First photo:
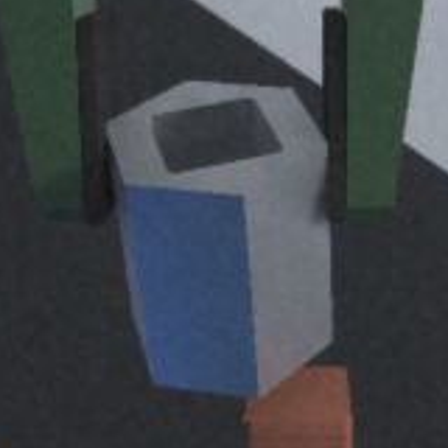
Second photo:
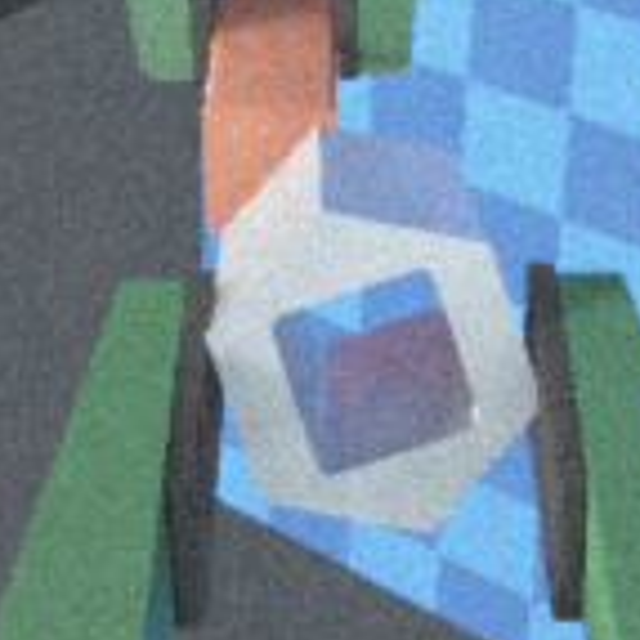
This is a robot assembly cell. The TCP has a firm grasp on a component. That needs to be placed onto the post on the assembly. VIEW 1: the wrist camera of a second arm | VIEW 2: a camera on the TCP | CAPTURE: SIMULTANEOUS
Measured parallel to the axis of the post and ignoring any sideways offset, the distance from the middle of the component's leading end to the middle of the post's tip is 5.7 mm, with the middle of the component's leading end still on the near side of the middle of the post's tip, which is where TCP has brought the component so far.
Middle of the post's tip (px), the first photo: (297, 392)
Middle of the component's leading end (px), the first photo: (231, 331)
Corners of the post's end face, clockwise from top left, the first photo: (248, 368), (346, 366), (351, 419), (245, 421)
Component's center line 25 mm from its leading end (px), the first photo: (216, 167)
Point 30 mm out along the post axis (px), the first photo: (292, 165)
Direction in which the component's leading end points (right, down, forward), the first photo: [0.04, 0.82, 0.57]
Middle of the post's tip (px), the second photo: (272, 172)
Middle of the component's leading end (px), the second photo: (362, 257)
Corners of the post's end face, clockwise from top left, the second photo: (202, 113), (337, 109), (340, 230), (208, 234)
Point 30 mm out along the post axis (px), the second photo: (261, 356)
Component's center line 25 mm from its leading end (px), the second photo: (373, 351)
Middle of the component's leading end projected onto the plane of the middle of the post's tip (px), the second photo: (361, 225)
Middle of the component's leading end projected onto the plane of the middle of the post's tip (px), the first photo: (232, 371)
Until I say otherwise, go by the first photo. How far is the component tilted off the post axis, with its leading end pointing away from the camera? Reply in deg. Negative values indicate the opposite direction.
14
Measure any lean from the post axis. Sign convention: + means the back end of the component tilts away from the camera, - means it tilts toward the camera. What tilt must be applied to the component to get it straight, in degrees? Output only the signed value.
+14
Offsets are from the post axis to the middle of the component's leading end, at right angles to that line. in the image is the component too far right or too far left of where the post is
too far left
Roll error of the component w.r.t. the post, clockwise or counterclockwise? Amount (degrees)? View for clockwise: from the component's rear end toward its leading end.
Counterclockwise, 17°
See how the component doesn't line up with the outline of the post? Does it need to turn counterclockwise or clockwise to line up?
clockwise
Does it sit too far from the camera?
Yes.
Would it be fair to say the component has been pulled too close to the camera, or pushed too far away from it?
pushed
